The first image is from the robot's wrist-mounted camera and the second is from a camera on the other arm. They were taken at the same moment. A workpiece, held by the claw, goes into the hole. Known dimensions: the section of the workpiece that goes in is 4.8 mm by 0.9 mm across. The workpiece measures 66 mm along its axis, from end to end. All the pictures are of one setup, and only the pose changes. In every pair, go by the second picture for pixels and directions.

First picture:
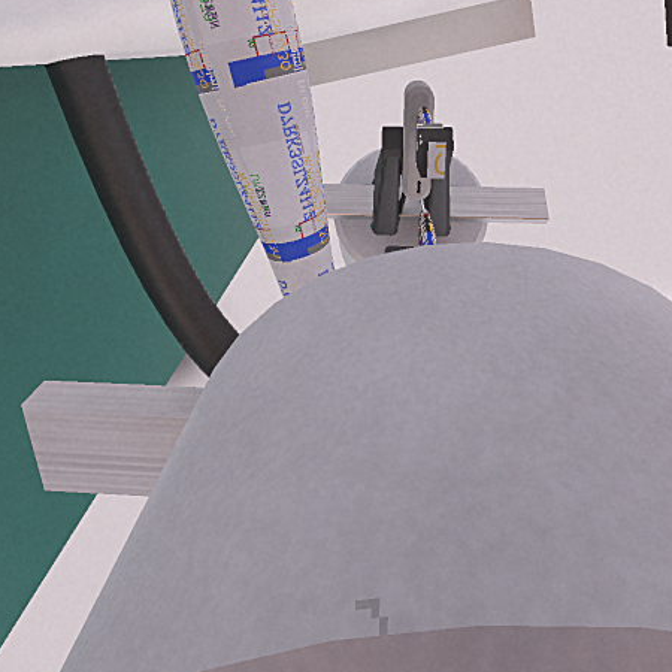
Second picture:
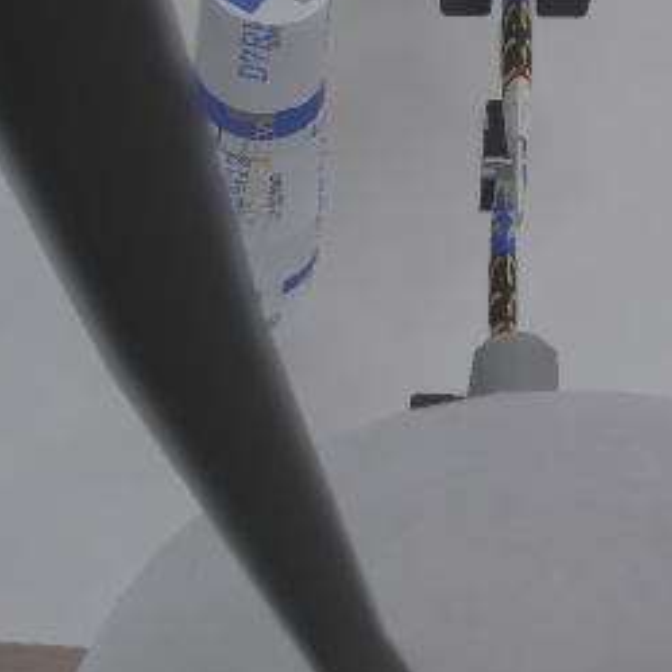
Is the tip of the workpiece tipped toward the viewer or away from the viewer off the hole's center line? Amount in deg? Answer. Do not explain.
0.0°
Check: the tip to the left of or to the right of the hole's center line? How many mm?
0.0 mm
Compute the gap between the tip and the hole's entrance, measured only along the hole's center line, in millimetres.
18.3 mm

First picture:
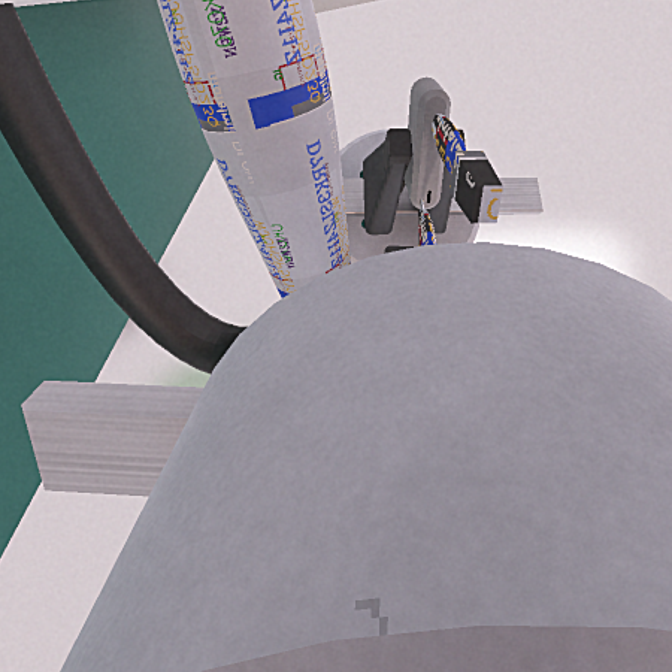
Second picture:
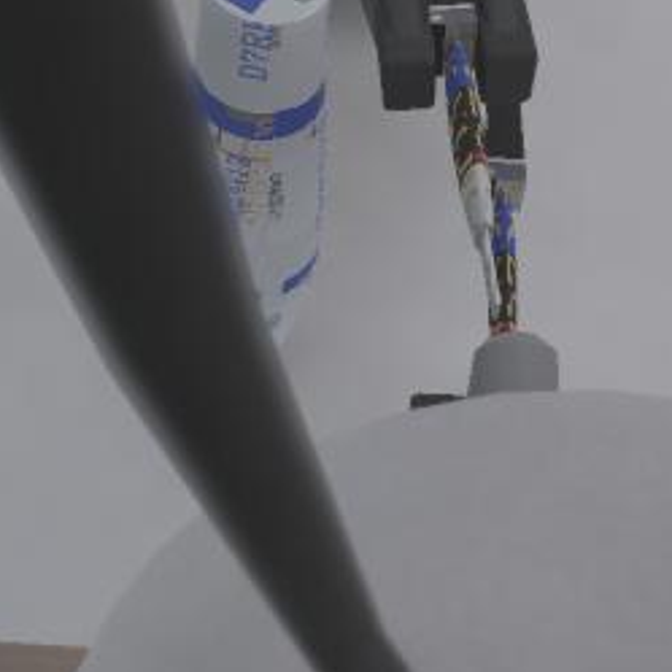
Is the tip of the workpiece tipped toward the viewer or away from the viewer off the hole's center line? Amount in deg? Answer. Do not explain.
Toward, 6.3°
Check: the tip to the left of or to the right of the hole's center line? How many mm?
Left, 3.2 mm
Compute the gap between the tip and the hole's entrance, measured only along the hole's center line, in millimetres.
3.8 mm

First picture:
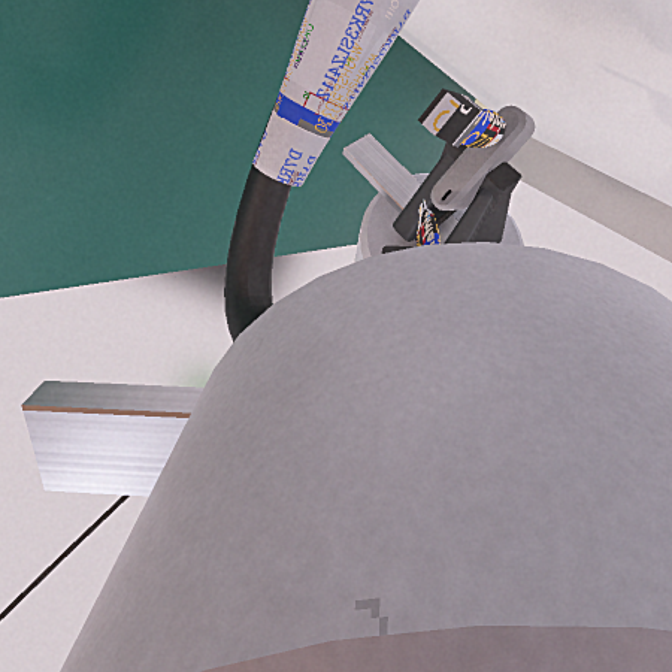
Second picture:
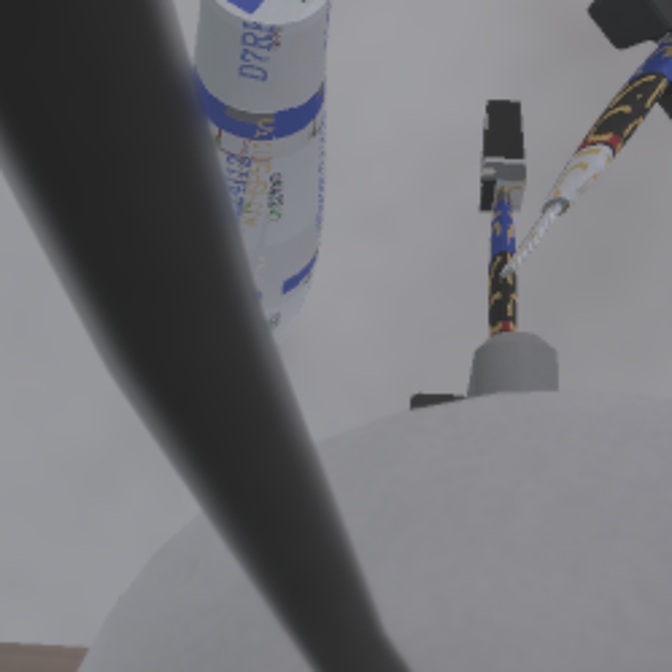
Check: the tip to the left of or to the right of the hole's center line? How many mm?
Left, 1.6 mm
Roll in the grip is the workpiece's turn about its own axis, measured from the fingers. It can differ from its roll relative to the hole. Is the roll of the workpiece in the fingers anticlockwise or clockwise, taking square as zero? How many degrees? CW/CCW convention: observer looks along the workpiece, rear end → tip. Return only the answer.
Clockwise, 16.0°
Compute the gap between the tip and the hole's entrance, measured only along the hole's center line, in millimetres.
7.1 mm

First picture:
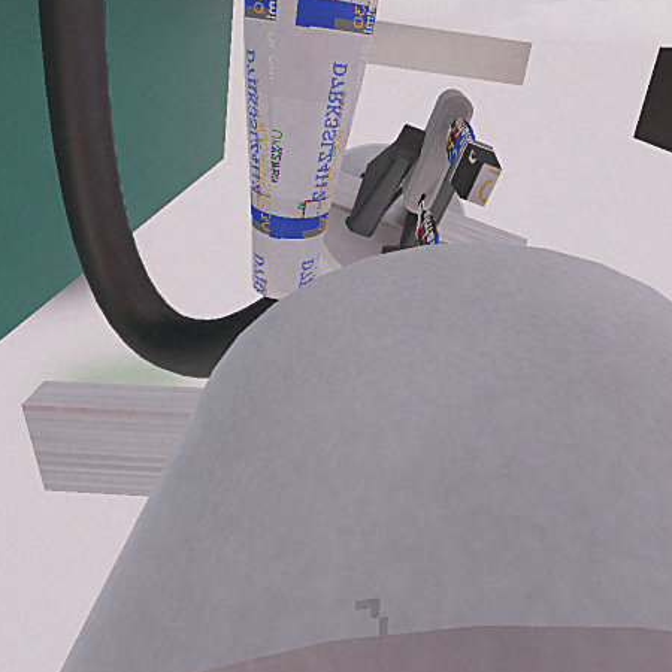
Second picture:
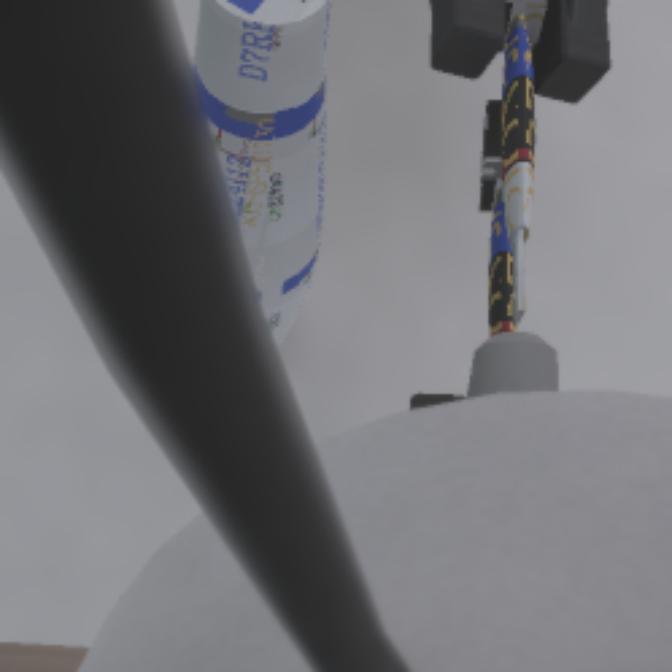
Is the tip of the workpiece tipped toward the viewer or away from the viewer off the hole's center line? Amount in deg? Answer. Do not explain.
Toward, 0.6°
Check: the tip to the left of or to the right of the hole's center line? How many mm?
Left, 0.1 mm
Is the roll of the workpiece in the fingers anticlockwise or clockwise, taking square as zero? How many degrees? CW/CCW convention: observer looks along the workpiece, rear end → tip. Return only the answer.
Clockwise, 17.5°
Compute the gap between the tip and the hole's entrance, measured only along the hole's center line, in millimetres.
3.3 mm

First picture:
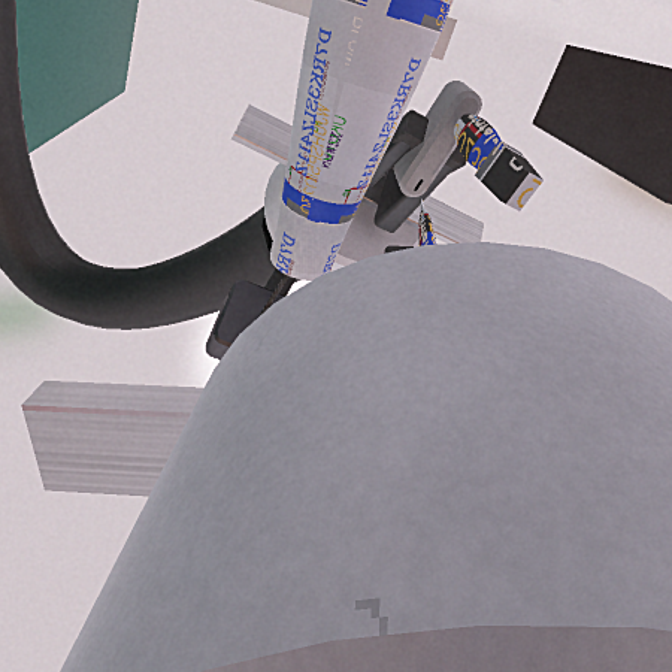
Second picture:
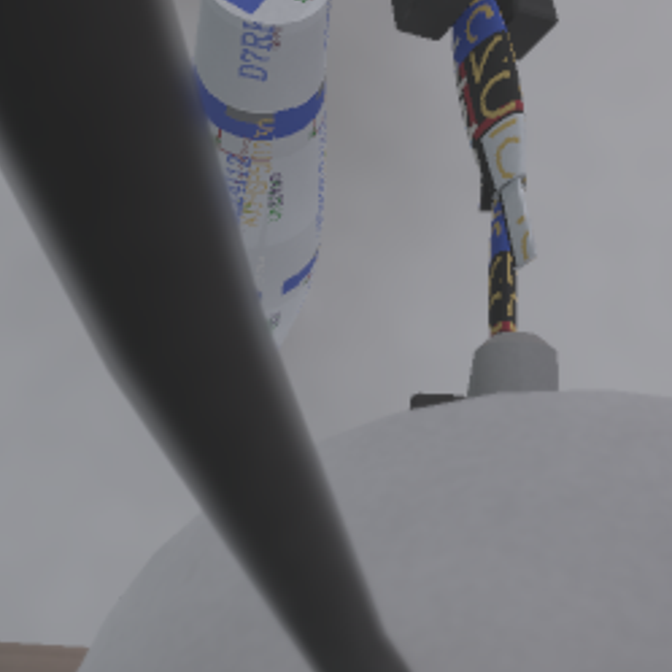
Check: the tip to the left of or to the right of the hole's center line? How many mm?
Right, 0.9 mm
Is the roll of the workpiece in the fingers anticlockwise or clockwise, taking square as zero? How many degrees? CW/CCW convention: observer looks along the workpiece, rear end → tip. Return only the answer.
0.0°
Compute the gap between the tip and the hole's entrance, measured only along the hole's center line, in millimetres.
10.5 mm
